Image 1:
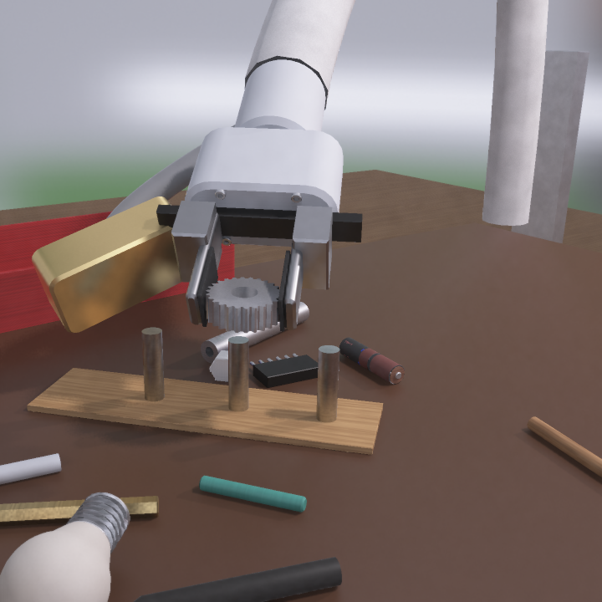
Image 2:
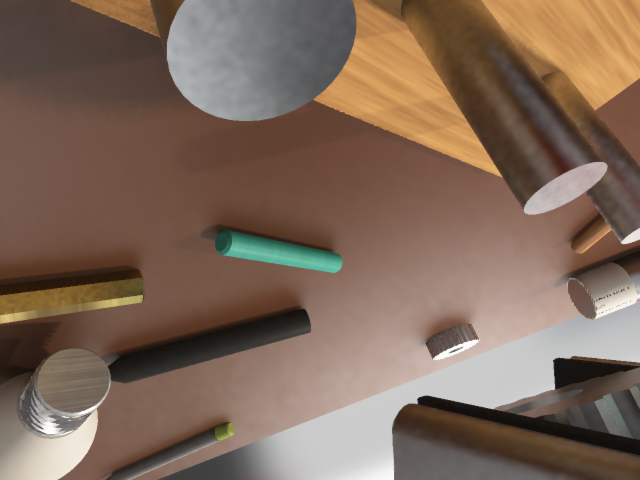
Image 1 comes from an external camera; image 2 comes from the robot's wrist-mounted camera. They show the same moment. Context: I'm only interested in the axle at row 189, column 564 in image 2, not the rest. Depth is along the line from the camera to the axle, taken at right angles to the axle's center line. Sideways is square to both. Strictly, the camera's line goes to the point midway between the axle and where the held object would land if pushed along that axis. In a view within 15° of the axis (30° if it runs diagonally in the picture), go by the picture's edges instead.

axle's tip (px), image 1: (238, 339)
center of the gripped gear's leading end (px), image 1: (243, 315)
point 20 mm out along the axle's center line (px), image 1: (238, 297)
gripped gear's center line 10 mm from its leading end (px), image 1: (244, 293)
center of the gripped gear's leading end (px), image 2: (536, 403)
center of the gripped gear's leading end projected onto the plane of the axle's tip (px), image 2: (467, 274)
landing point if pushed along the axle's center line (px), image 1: (243, 356)
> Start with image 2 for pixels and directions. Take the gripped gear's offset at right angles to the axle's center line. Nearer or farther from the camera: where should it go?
nearer
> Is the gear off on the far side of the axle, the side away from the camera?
Yes
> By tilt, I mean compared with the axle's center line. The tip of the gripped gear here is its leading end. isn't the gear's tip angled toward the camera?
yes
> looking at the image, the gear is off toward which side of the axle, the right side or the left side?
the left side
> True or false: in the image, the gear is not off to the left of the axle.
False
